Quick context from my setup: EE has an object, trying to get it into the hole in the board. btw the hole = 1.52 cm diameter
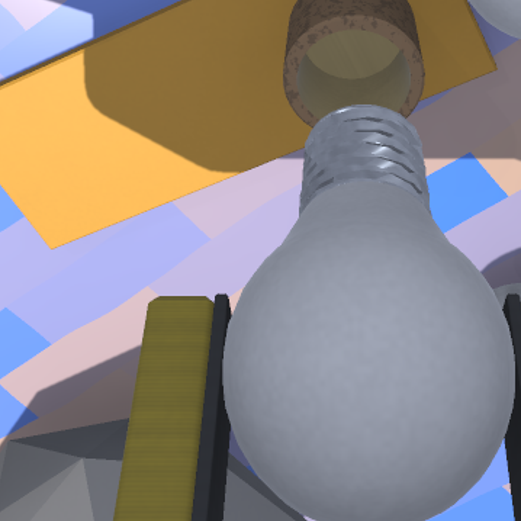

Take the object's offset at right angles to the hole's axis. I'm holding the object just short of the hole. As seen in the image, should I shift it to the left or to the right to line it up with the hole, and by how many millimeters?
To the left, 0.8 mm
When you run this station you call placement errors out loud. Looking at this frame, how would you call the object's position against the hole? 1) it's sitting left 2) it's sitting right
2
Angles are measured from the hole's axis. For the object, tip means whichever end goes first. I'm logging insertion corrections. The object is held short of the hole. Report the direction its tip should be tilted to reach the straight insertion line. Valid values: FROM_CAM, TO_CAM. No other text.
FROM_CAM
